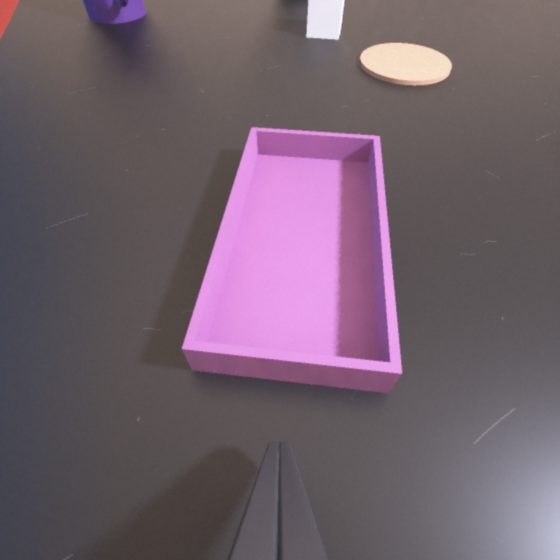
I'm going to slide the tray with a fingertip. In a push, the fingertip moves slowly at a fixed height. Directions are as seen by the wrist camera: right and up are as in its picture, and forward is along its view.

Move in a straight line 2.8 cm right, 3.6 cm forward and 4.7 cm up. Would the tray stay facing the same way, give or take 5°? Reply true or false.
false

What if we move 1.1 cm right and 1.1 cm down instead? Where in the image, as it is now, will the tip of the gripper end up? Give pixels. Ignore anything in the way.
[311, 485]
